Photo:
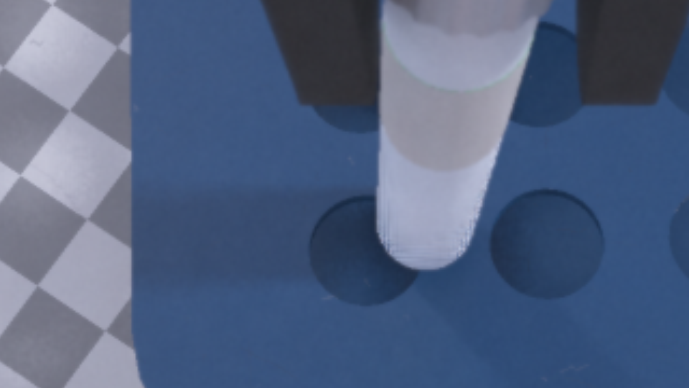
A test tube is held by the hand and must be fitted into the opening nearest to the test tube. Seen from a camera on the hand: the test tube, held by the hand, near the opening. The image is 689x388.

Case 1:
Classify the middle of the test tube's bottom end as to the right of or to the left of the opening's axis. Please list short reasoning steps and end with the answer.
Lower end at [425, 224], opening at [366, 250]
Gap along the axis ≈ 3.6 mm
Pushed straight in, it lands at [425, 236]
Its miss has a component of 59.9 px right
Scale that way ≈ 11.67 px/mm
Offset = 59.9 / 11.67 = 5.1 mm
=> Right
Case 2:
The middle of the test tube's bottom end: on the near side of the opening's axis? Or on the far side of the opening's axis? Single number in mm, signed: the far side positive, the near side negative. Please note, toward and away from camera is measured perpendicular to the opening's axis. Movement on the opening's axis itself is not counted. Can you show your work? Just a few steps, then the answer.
Lower end at [425, 224], opening at [366, 250]
Gap along the axis ≈ 3.6 mm
Pushed straight in, it lands at [425, 236]
Its miss has a component of 9.6 px to the far side
Scale that way ≈ 11.21 px/mm
Offset = 9.6 / 11.21 = 0.9 mm
=> 0.9
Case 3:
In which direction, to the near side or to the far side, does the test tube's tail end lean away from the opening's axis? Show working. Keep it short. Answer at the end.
If it were straight, the test tube would be seen about 17° from end-on
It's seen about 10° from end-on
Its tail end leans 17 - 10 = 7° to the near side, so its lower end points to the far side
=> Near side
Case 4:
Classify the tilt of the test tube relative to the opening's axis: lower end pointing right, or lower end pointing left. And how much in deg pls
Left, 1°
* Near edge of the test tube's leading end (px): [428, 266]
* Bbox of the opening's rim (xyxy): [309, 195, 423, 305]
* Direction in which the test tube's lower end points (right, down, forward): [-0.06, 0.11, 0.99]
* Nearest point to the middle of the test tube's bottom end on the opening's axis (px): [365, 238]
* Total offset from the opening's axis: 5.2 mm
